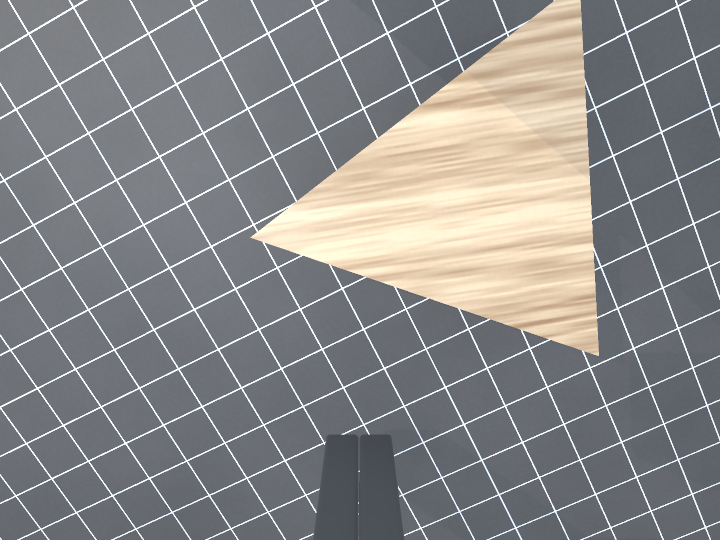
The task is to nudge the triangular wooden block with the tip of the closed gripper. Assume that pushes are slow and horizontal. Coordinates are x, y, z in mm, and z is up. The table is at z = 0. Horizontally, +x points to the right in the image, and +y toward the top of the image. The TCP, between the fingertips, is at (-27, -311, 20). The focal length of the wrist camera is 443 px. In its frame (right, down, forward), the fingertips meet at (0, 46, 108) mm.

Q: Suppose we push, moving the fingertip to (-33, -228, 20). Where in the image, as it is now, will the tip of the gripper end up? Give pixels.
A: (333, 97)

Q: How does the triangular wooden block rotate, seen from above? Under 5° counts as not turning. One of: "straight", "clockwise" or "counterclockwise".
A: clockwise

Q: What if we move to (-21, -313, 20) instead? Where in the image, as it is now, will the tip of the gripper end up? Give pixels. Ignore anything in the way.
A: (383, 466)

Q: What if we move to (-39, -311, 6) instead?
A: (317, 429)
